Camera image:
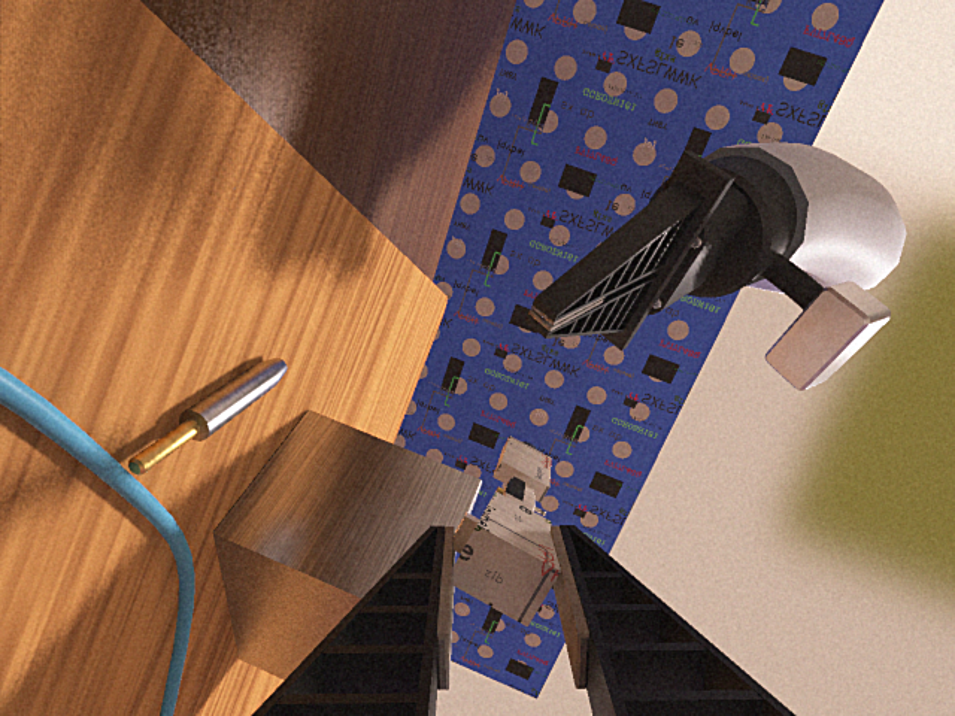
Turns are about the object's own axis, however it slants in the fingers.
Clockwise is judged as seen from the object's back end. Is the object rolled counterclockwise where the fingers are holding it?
No
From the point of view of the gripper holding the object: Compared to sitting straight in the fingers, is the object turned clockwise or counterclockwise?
Clockwise
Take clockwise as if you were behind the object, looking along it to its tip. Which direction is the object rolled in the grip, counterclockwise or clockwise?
Clockwise
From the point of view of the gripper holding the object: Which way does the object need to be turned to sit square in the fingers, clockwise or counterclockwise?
Counterclockwise
